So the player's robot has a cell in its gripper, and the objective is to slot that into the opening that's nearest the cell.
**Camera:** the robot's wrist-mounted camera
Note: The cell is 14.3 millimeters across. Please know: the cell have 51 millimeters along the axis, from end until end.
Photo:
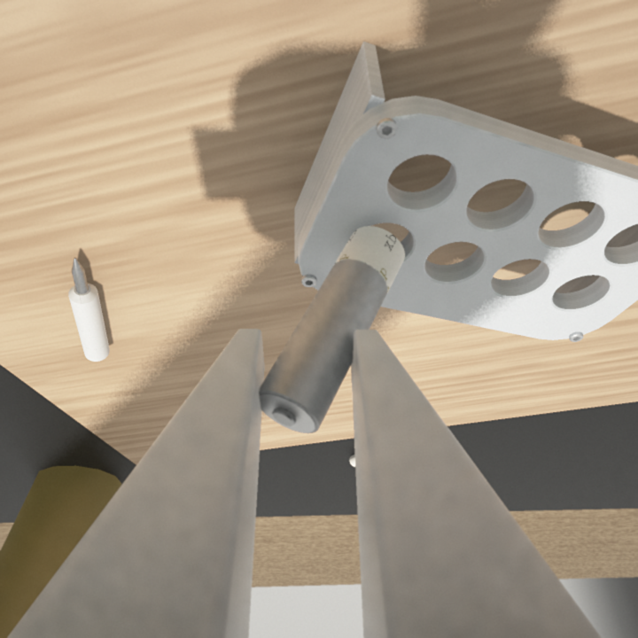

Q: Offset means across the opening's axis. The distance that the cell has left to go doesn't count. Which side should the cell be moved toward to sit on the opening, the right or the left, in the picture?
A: right
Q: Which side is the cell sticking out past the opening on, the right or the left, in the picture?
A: left
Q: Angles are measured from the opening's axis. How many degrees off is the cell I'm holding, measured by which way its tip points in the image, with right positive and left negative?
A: 26°
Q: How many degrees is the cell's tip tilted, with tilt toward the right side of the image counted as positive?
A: 26°
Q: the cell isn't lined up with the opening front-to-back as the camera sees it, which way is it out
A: forward, toward the camera
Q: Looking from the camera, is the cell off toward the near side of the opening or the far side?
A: Near side
